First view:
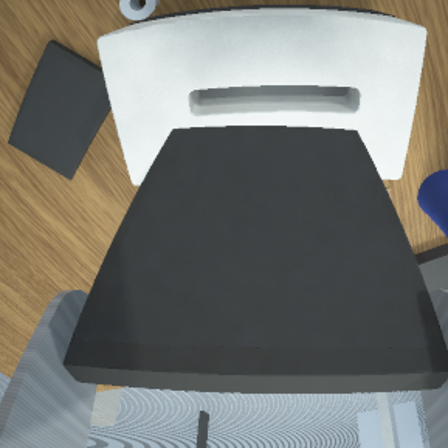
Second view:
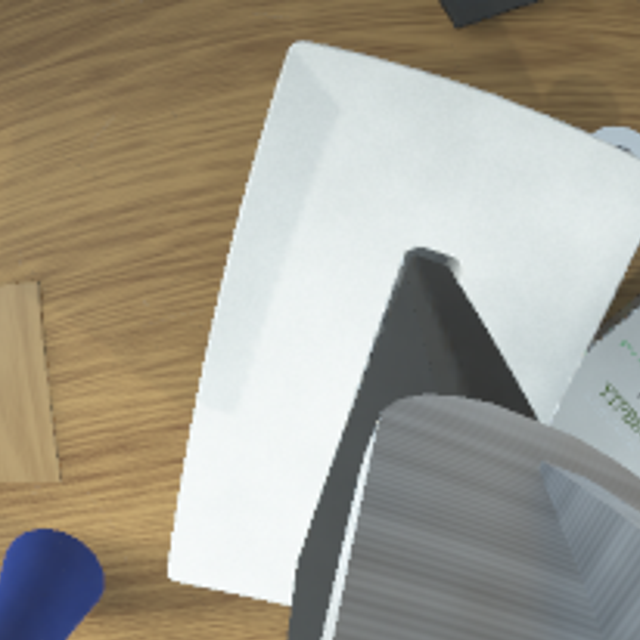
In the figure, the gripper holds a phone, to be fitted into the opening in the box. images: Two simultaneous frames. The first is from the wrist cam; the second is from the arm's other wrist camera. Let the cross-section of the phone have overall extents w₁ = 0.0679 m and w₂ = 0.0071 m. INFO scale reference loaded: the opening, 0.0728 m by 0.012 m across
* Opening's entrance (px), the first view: (274, 98)
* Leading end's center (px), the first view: (264, 134)
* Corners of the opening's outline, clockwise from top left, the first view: (186, 91), (361, 88), (358, 113), (190, 116)
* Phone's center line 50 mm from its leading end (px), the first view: (261, 213)
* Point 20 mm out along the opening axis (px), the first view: (275, 114)
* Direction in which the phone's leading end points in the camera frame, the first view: [0.02, -0.77, 0.64]
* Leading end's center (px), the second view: (364, 428)
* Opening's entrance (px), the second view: (382, 402)
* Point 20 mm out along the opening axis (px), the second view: (384, 439)
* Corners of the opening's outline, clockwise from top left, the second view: (409, 243), (467, 261), (360, 539), (313, 527)
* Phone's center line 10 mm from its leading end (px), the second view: (364, 450)
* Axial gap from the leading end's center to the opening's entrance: 27.2 mm
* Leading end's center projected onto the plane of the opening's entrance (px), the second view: (365, 379)
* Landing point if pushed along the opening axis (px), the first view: (264, 110)
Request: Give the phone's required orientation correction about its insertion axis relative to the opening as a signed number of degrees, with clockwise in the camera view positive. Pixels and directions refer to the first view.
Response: -2°
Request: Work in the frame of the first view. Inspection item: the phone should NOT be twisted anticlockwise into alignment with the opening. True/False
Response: False
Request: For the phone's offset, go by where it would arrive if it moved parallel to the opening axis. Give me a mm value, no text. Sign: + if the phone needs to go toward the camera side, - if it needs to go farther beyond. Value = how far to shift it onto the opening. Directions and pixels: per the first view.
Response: 5.3
